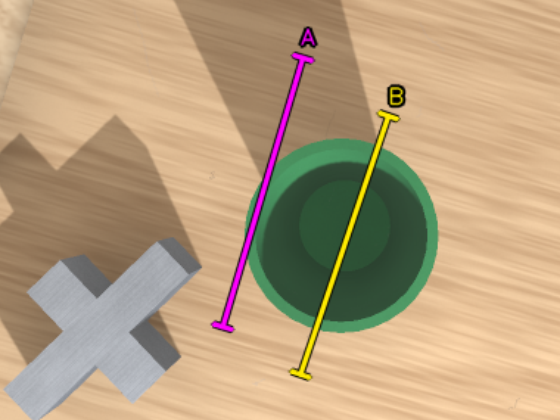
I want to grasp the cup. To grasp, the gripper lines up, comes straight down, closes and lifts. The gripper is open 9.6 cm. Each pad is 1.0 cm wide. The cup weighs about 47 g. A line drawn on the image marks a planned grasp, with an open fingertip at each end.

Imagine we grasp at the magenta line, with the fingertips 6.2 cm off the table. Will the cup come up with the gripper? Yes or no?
No
